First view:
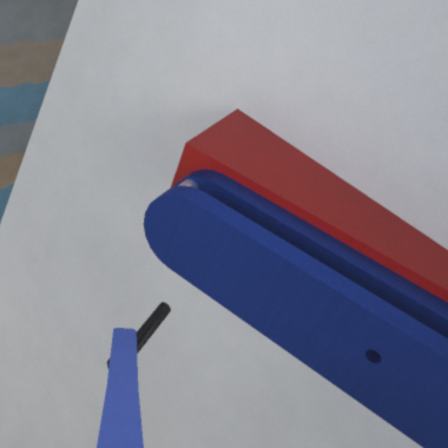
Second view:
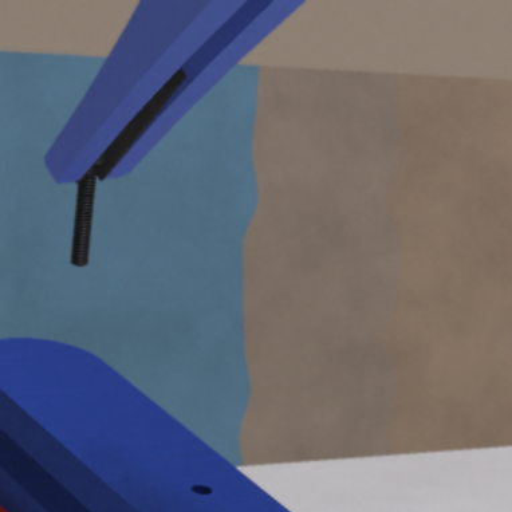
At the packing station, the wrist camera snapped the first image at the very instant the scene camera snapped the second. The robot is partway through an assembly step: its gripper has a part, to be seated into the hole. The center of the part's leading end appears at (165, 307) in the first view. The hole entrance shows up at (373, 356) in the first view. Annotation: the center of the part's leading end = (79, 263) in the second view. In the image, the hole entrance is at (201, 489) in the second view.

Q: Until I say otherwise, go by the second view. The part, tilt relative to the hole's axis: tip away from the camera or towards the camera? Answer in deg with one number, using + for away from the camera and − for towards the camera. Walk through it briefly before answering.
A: If it were straight, the part would be seen about 71° from end-on
It's seen about 66° from end-on
Its back end leans 71 - 66 = 5° towards the camera, so its tip points away from the camera
Answer: 5
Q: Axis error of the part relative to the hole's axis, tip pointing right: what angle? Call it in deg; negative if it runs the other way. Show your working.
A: Tip at (79, 263)
10 mm back along its center line: (84, 207)
If it were straight, that would be at (87, 206)
The difference has a component of 2.5 px left
At about 6.32 px/mm, that's 2.5 / 6.32 = 0.4 mm
Its back end leans asin(0.4 / 10) = 2° that way, so its tip points right
Answer: 2
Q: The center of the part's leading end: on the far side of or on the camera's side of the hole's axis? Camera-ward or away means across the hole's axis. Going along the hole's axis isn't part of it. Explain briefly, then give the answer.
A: The second view: tip at (79, 263), hole at (201, 489)
The first view: tip at (165, 307), hole at (373, 356)
Let g be the gap along the axis, d the offset away from the second view's camera, and s the offset to the right in the second view
s ≈ -24.8 mm
In the second view it looks 33.8 mm out along the axis: 0.9 g + 0.43 d + 0.02 s = 33.8
In the first view it looks 12.3 mm out along the axis: 0.63 g - 0.51 d - 0.59 s = 12.3
Solving: g = 22.6 mm, d = 32.5 mm
Answer: Far side
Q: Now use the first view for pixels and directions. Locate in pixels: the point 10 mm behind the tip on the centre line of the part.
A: (142, 335)
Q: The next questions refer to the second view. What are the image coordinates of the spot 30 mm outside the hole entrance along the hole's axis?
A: (233, 312)
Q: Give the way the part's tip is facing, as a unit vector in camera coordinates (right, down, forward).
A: [-0.20, 0.88, 0.43]
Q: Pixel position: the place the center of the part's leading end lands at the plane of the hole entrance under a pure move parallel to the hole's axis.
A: (61, 386)
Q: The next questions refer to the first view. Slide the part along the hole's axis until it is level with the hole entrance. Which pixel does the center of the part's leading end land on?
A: (210, 260)
